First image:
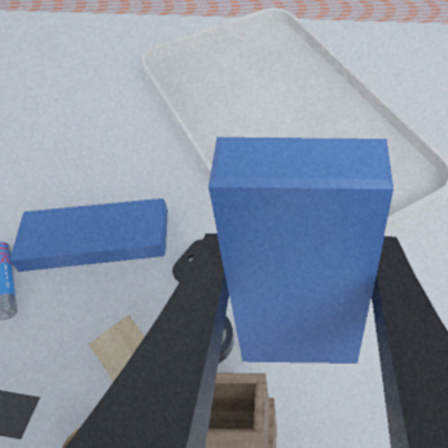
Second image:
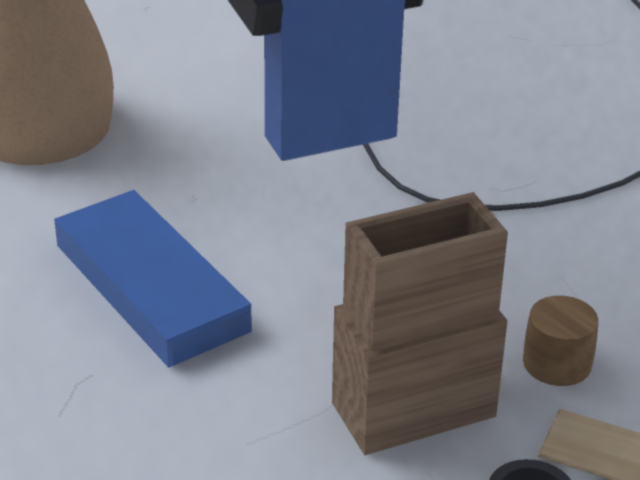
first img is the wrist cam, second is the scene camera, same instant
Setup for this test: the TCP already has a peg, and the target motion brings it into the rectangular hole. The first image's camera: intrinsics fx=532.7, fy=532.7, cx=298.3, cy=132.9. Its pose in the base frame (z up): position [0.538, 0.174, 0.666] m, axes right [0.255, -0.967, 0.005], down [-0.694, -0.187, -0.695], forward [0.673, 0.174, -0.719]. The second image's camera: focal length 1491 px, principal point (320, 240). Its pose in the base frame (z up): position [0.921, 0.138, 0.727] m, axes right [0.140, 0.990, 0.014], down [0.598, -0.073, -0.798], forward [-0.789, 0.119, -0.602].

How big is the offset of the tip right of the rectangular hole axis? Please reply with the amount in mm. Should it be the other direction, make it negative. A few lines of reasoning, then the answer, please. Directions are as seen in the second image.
Tip at (330, 140), rectangular hole at (426, 226)
Gap along the axis ≈ 39.7 mm
Pushed straight in, it lands at (328, 260)
Its miss has a component of 96.7 px left
Scale that way ≈ 3.56 px/mm
Offset = 96.7 / 3.56 = 27.2 mm
Answer: -27.2

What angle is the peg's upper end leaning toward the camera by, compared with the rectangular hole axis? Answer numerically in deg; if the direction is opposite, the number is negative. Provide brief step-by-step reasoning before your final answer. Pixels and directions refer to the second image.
If it were straight, the peg would be seen about 57° from end-on
It's seen about 57° from end-on
Its upper end leans 57 - 57 = 0°
Answer: 0

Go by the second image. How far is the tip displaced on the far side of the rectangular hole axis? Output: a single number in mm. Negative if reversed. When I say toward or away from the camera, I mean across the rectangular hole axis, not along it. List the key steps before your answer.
The second image: tip at (330, 140), rectangular hole at (426, 226)
The first image: tip at (300, 343), rectangular hole at (203, 404)
Let g be the gap along the axis, d the offset away from the second image's camera, and s the offset to the right in the second image
s ≈ -27.1 mm
In the second image it looks 20.6 mm out along the axis: 0.81 g + 0.59 d + 0.02 s = 20.6
In the first image it looks 30.6 mm across the axis (right is positive): -0.81 d - 0.59 s = 30.6
Solving: g = 39.2 mm, d = -18.0 mm
Answer: -18.0
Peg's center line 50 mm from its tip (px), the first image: (300, 250)
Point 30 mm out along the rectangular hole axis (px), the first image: (190, 371)
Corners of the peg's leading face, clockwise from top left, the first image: (250, 326), (351, 327), (352, 361), (247, 359)
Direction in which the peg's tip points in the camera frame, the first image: [0.00, 0.70, 0.72]
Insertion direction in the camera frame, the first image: [0.00, 0.70, 0.72]
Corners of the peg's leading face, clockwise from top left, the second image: (270, 141), (375, 120), (390, 138), (283, 161)
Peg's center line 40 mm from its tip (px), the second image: (334, 2)
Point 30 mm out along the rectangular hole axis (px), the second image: (432, 137)
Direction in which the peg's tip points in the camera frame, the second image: [-0.02, 0.80, 0.60]
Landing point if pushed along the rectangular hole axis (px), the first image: (299, 391)
